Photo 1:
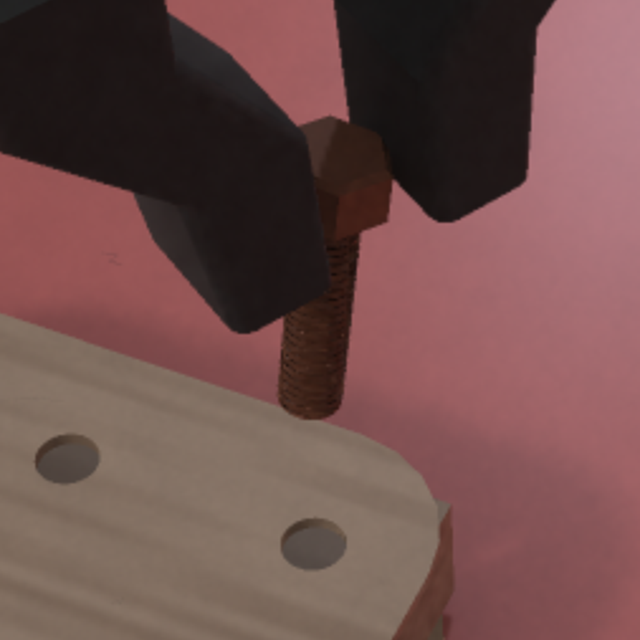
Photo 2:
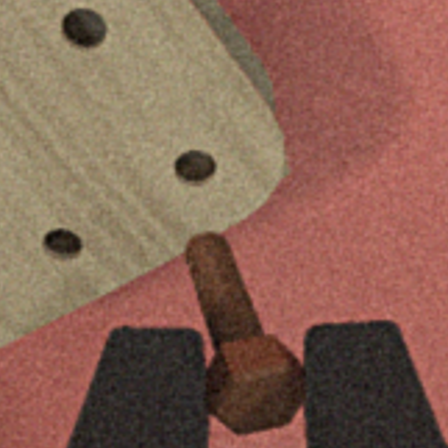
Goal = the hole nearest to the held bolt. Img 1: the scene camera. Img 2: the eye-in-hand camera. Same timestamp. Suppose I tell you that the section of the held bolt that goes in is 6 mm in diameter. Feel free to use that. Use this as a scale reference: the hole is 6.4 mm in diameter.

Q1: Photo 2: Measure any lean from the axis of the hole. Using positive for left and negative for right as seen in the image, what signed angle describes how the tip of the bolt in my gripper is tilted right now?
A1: 10.1°

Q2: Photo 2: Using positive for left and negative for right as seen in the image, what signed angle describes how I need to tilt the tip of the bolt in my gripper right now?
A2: -10.1°

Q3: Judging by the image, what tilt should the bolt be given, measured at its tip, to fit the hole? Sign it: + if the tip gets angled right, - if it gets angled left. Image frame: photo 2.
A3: 10.1°

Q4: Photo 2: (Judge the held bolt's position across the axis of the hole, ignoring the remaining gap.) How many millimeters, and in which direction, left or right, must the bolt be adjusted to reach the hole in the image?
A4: 1.3 mm, left

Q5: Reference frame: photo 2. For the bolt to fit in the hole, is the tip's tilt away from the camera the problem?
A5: Yes

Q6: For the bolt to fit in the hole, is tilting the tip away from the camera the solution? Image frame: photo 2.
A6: No
